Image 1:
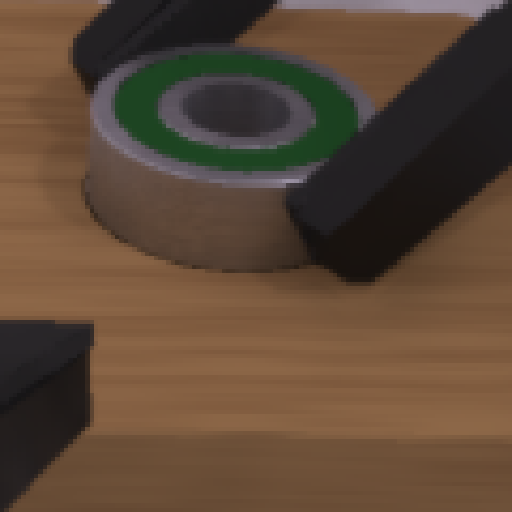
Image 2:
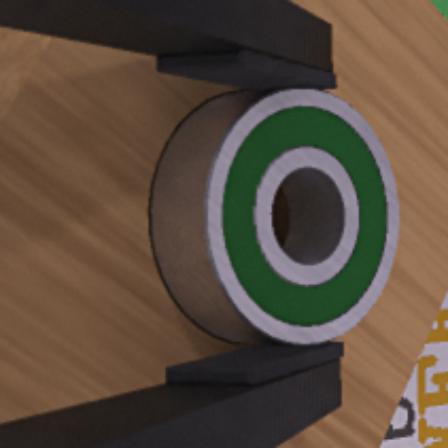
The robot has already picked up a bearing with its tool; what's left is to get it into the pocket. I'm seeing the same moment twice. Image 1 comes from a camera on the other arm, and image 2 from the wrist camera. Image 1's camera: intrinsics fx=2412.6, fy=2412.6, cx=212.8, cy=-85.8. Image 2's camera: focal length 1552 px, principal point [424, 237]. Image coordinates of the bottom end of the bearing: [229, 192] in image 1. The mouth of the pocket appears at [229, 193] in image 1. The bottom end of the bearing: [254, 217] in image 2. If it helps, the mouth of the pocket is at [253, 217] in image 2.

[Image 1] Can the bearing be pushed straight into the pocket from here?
Yes. It's lined up and straight, so push it straight in.
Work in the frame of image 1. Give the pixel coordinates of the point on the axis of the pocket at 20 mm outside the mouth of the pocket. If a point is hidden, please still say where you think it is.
[244, 13]
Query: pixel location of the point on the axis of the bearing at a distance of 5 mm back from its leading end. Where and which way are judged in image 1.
[233, 148]
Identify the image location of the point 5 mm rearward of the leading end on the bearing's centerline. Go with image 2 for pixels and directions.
[282, 216]
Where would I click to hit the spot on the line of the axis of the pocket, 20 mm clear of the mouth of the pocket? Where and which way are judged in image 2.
[375, 214]
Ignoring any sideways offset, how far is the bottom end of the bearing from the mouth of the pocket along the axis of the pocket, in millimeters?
0.2 mm
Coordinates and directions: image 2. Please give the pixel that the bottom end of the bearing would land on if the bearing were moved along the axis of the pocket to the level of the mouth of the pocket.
[253, 217]
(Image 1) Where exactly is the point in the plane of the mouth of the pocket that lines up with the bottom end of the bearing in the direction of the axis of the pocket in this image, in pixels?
[229, 193]
